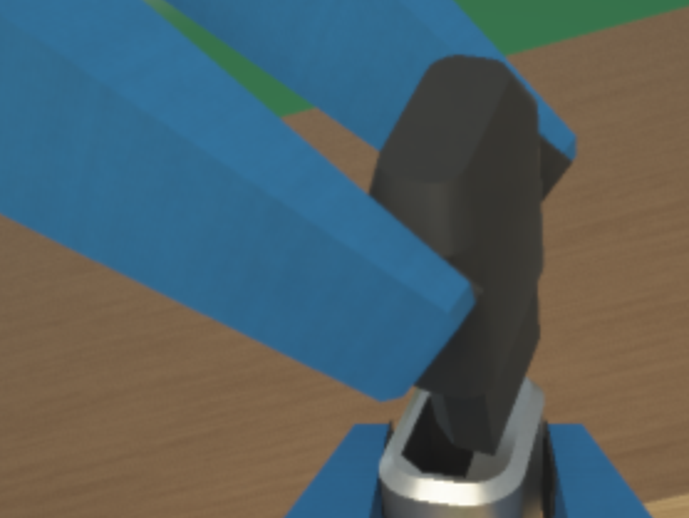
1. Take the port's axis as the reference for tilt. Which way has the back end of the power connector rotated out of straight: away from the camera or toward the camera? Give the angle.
Toward the camera, 20.7°

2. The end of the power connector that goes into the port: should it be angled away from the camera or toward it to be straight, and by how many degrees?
Toward the camera, 20.7°

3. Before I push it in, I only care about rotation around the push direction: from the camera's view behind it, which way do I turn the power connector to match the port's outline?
Counterclockwise

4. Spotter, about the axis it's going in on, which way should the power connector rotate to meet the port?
Counterclockwise

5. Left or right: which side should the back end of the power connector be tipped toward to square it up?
Right

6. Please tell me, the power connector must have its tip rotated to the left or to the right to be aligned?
To the left.

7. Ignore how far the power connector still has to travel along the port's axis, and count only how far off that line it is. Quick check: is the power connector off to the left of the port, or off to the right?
It's off to the right.

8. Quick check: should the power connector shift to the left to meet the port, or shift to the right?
It should shift to the left.

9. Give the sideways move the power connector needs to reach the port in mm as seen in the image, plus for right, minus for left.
-6 mm
